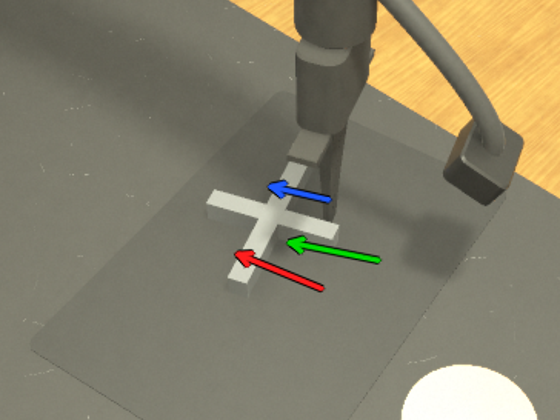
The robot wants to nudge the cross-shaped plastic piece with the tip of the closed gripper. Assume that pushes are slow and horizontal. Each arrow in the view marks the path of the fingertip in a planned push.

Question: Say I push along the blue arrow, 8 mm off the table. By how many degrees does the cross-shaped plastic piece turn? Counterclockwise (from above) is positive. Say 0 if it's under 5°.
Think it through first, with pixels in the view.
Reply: The push goes from (328, 199) to (271, 186).
In the view, it goes mostly left.
The center of mass is at (272, 221).
The push's line passes above the center of mass.
Pushing left, above the center of mass, turns it counterclockwise.
Answer: 20
